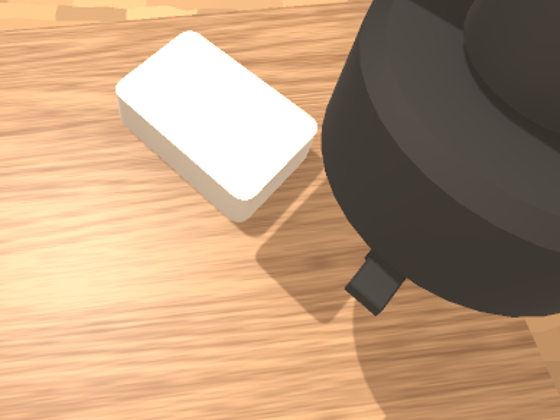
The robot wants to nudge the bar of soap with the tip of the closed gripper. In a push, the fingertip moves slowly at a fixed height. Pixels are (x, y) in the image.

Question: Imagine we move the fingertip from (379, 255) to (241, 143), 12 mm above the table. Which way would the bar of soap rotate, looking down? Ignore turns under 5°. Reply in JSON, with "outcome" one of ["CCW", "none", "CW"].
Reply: {"outcome": "none"}
